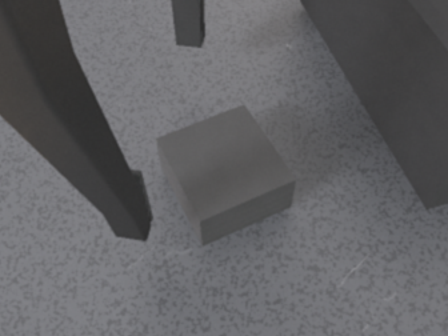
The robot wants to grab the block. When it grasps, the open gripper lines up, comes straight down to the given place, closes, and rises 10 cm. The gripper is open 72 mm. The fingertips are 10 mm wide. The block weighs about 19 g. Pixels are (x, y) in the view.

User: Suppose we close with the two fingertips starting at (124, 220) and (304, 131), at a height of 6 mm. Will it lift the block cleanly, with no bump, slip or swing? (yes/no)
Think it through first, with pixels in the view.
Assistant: Way in: clear.
The fingers overlap it by 11 mm from their tips.
Width at the pads: 33 mm
Once gripped, the pads press on it head-on.
Weight: about 19 g
Center of mass: (224, 173), 2 mm horizontally from the middle of where it's gripped
The pads can hold that.
Answer: yes
